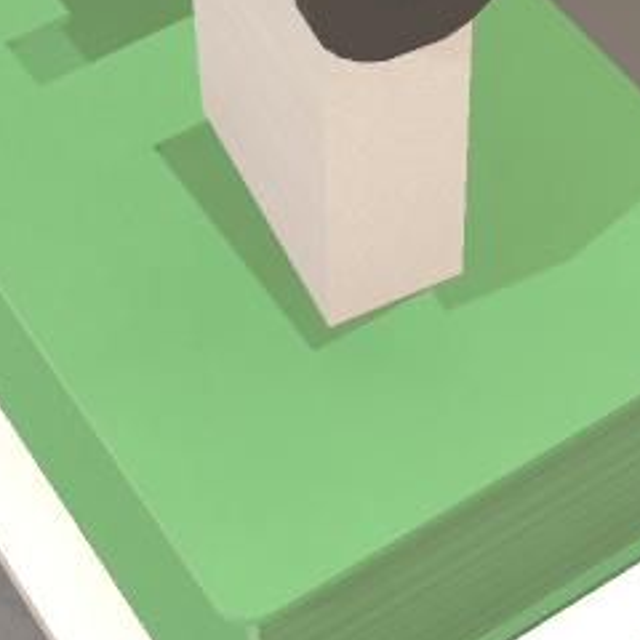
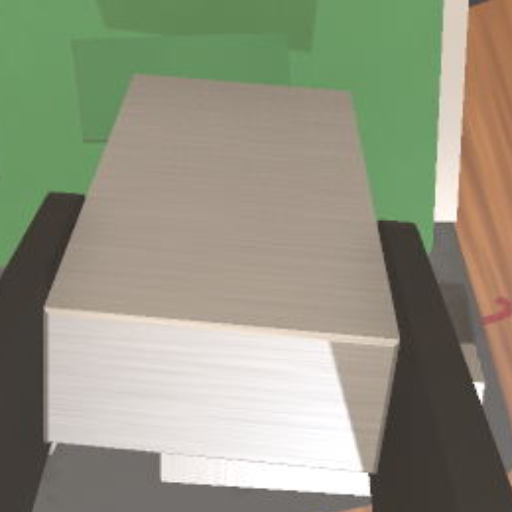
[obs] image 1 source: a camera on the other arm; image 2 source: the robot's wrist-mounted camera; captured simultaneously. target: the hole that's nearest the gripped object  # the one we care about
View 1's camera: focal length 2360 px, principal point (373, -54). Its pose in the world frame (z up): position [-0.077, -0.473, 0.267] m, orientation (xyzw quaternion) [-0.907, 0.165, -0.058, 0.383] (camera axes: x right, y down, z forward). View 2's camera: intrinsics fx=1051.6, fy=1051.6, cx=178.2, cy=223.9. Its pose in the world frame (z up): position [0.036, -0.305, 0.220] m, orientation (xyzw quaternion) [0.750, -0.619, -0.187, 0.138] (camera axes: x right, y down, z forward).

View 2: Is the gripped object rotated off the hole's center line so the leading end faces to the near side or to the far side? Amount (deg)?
far side, 1°
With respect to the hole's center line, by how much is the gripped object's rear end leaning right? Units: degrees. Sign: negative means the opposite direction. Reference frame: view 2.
2
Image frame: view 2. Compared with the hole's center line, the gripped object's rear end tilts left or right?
right
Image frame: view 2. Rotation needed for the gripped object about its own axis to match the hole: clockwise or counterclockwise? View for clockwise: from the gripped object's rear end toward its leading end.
counterclockwise
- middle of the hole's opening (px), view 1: (298, 209)
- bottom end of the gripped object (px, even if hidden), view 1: (328, 191)
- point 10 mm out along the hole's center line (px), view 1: (294, 156)
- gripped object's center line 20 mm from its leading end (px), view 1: (325, 76)
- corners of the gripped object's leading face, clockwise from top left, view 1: (208, 113), (325, 69), (455, 274), (331, 324)
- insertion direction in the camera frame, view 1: [0.02, 0.71, 0.70]
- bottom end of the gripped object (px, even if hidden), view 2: (237, 129)
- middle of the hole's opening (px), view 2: (182, 89)
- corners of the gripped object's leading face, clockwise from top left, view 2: (137, 76), (346, 93), (334, 180), (133, 163)
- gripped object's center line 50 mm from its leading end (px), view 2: (224, 275)
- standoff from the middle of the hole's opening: 15.3 mm
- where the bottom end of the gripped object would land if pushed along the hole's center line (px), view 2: (242, 97)
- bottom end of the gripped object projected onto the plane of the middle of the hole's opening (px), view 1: (332, 274)
